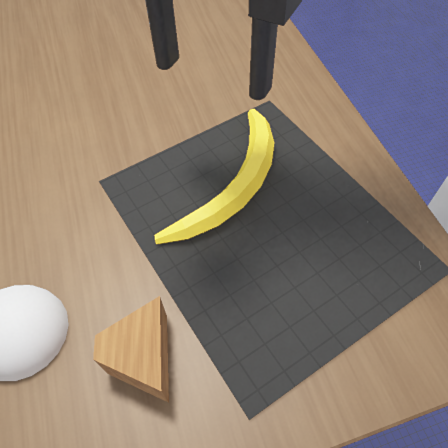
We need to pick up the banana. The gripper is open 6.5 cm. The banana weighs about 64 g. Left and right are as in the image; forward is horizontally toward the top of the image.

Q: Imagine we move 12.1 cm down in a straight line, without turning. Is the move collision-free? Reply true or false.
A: false
